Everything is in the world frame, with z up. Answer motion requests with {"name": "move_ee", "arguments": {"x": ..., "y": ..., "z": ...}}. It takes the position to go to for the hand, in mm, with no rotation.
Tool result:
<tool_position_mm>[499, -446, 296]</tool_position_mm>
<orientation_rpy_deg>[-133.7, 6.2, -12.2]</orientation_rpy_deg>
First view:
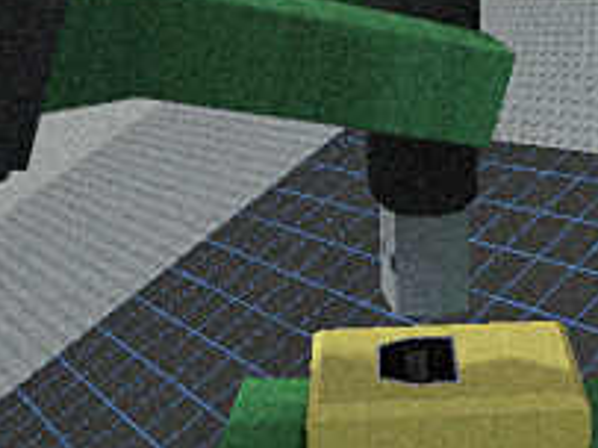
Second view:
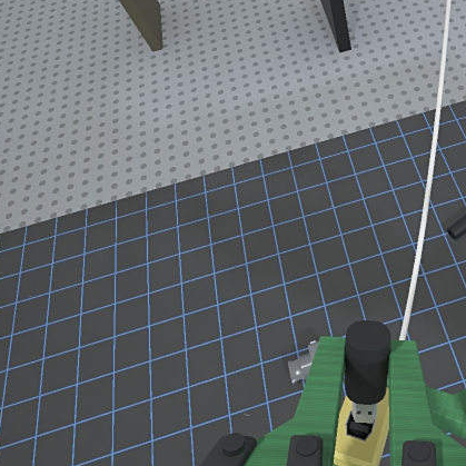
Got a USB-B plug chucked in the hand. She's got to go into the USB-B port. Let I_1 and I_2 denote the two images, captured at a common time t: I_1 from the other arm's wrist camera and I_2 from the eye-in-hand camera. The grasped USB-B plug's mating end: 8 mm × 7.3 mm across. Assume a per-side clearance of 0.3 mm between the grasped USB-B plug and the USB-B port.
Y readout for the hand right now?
-446 mm
